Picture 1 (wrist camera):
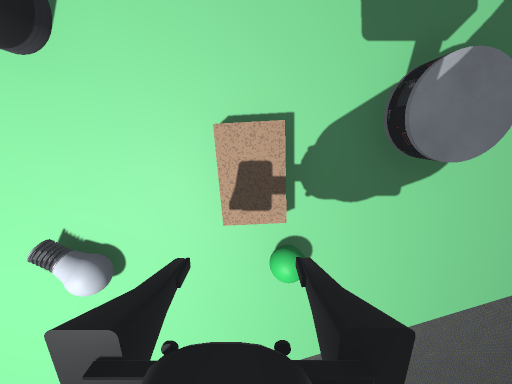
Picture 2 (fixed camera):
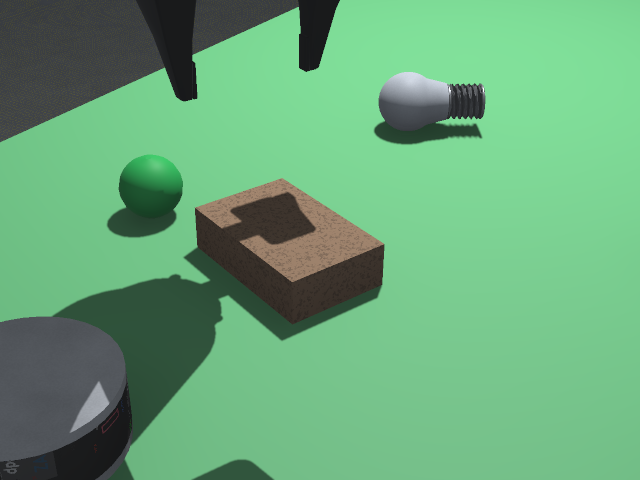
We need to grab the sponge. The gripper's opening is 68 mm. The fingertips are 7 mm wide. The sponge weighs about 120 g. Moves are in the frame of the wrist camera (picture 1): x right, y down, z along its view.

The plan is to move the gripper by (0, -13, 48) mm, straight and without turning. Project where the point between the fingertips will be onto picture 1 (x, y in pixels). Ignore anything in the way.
(246, 228)

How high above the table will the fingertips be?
43 mm

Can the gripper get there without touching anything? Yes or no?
Yes

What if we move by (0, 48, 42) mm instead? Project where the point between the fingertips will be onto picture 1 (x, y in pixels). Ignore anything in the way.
(246, 302)

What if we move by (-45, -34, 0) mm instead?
(173, 209)
